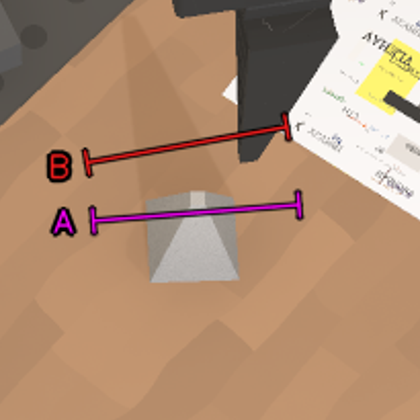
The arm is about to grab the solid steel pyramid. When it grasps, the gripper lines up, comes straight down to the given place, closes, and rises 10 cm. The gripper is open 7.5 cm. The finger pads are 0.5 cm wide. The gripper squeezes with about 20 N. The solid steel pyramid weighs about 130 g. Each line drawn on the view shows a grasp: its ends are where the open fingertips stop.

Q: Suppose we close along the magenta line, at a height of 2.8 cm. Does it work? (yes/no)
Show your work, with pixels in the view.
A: Open fingertips: (93, 220) and (298, 204)
Way in: clear.
The fingers overlap it by 1.2 cm from their tips.
Width at the pads: 1.2 cm
Once gripped, the pads press on it about 20° from head-on.
Weight: about 130 g
Center of mass: (193, 228), 0.1 cm horizontally from the middle of where it's gripped
The pads can hold that.
Answer: yes
